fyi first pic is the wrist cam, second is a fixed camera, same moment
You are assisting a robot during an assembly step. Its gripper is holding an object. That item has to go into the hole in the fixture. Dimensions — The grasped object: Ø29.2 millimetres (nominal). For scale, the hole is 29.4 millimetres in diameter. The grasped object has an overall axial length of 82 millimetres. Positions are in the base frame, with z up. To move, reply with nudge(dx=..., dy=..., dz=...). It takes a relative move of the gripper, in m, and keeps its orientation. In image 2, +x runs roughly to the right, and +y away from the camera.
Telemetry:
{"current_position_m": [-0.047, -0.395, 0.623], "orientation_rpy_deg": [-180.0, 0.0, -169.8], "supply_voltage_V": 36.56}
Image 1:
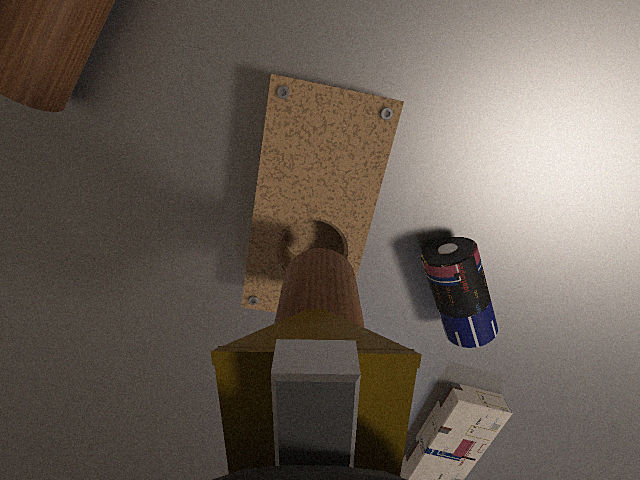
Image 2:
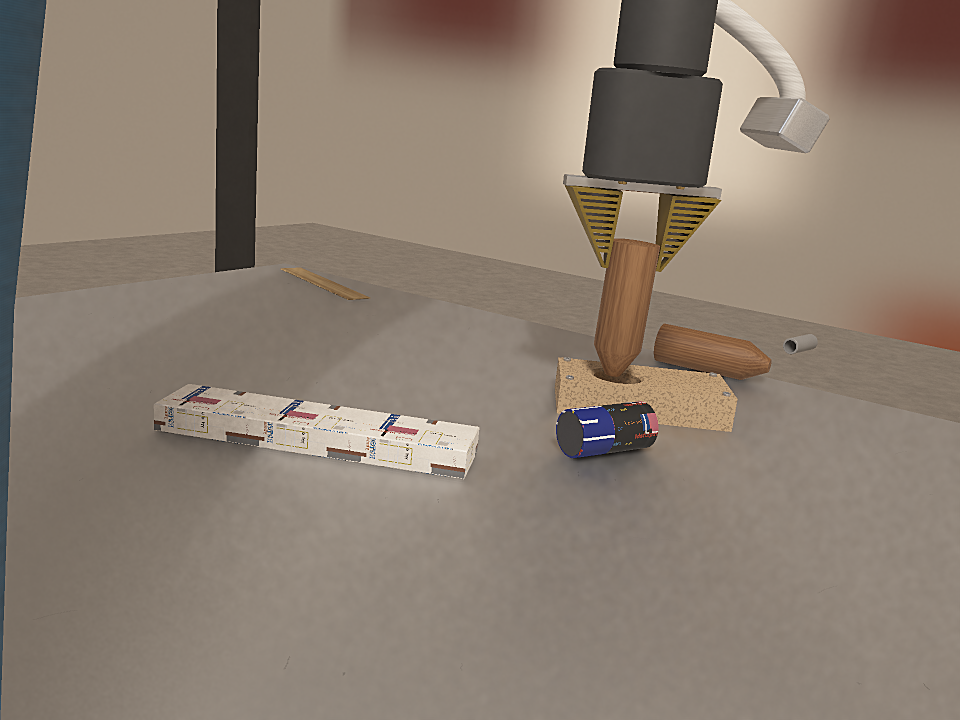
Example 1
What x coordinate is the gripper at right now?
-0.047 m
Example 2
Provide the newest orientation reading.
[-180.0, 0.0, -169.8]
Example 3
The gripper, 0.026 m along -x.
nudge(dx=-0.026, dy=0.000, dz=0.000)
